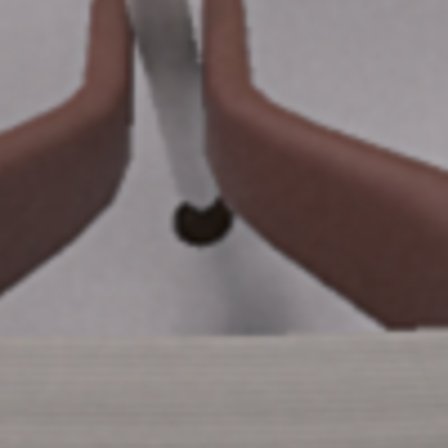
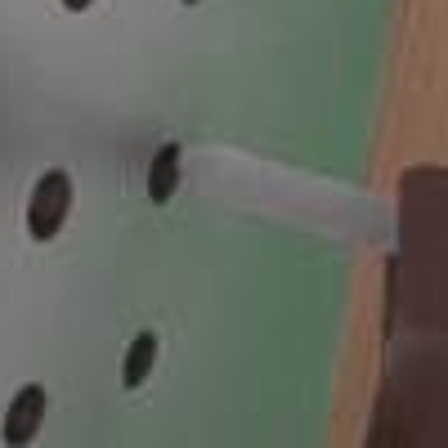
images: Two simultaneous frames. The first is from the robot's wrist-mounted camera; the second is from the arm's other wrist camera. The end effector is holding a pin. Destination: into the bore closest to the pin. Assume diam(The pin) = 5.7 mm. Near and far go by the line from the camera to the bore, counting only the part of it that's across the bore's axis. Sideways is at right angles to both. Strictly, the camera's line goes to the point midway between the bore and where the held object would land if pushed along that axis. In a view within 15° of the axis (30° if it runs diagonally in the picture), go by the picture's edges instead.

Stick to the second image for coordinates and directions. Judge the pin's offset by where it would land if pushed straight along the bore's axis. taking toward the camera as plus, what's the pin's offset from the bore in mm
-2.0 mm
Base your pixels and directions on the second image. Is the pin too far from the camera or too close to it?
Too far from the camera, by 2.0 mm.
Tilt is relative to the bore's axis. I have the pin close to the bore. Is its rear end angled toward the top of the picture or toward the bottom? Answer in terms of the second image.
Bottom
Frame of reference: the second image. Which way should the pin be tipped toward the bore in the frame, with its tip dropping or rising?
dropping
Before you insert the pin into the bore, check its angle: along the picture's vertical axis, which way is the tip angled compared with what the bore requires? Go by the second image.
Up
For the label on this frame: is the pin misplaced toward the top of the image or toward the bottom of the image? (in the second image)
Top
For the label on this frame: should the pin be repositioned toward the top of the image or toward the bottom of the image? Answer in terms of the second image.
Bottom
